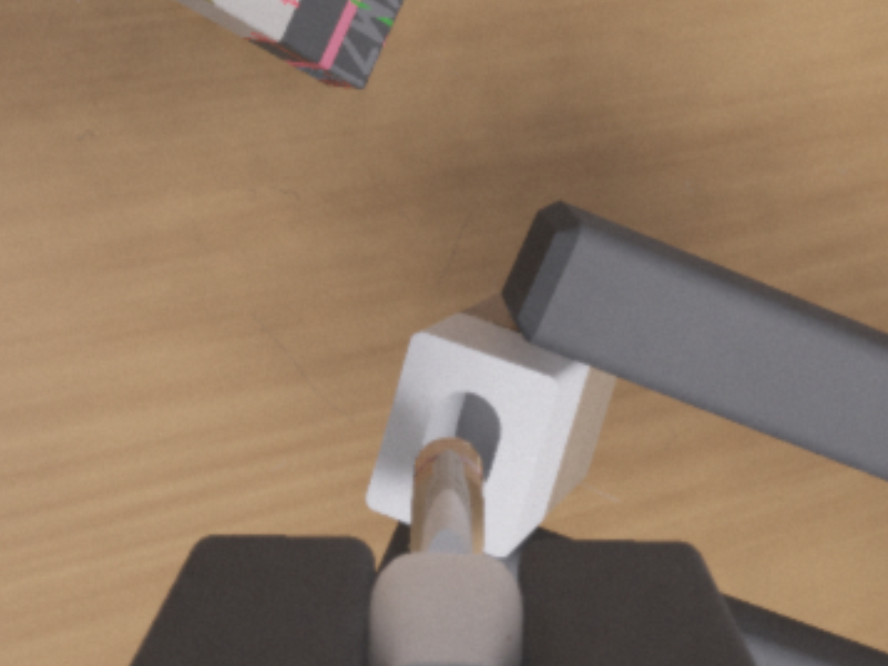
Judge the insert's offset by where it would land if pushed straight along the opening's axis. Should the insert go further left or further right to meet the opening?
left
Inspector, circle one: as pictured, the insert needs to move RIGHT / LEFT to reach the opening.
Left
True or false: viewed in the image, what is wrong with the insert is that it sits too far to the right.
True
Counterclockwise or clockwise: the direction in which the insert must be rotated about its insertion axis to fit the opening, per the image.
clockwise
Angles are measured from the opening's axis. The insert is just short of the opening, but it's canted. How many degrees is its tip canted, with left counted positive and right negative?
+17.1°
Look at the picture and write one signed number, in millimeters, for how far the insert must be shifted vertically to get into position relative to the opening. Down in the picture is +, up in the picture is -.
-1.8 mm
